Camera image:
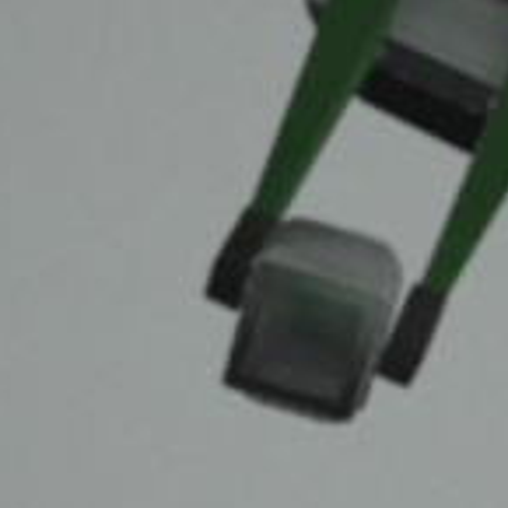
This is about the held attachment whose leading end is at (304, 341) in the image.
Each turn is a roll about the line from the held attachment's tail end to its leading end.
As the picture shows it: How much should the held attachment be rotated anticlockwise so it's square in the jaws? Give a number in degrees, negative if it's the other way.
-7.6

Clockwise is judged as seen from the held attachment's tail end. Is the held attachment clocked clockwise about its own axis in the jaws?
yes

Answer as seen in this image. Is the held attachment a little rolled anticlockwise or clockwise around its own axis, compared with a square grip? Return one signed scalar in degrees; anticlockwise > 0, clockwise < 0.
+7.6
